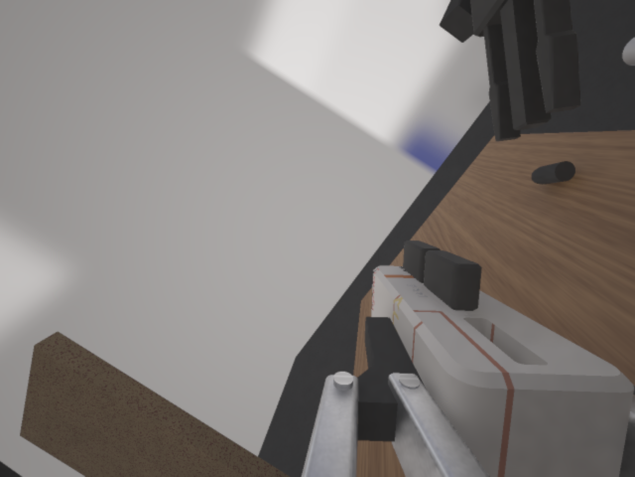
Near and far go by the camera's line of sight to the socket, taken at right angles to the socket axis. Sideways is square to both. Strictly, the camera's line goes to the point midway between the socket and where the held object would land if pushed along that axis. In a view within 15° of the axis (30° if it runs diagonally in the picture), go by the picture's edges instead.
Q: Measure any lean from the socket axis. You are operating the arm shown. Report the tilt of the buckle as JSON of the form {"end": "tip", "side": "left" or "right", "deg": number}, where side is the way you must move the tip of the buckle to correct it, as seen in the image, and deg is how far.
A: {"end": "tip", "side": "left", "deg": 10}
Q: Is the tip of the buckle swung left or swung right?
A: It's swung right.
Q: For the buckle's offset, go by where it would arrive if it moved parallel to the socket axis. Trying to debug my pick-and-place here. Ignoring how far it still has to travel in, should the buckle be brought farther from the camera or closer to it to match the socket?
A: Closer
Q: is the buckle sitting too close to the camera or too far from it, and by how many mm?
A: too far from the camera, 6.7 mm
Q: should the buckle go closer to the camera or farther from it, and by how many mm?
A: closer to the camera, 6.7 mm
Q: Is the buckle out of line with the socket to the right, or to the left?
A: right
